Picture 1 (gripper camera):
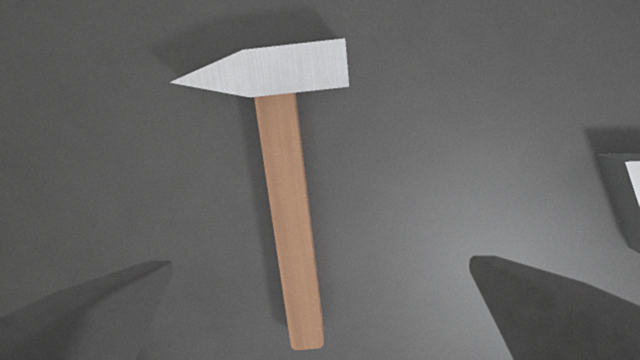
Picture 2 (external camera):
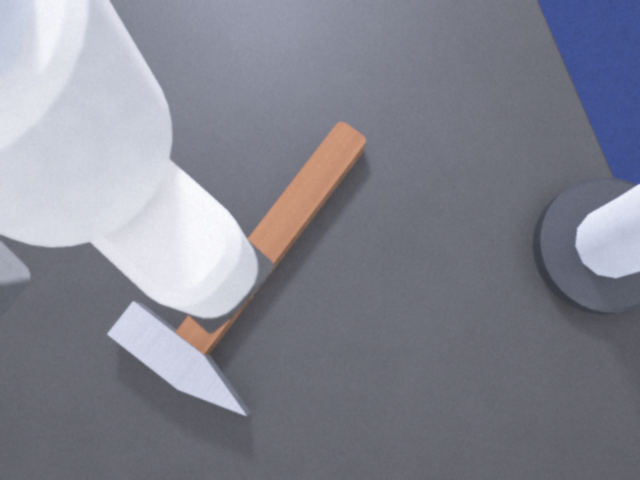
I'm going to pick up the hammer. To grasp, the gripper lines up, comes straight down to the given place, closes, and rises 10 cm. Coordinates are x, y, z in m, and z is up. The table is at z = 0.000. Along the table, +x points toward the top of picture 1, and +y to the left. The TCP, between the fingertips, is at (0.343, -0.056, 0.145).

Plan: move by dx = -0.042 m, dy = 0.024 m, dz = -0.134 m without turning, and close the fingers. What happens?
It swings in the fingers, since they grip too far from its center of mass.

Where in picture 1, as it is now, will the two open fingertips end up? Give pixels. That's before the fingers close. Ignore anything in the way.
(217, 227) and (349, 225)
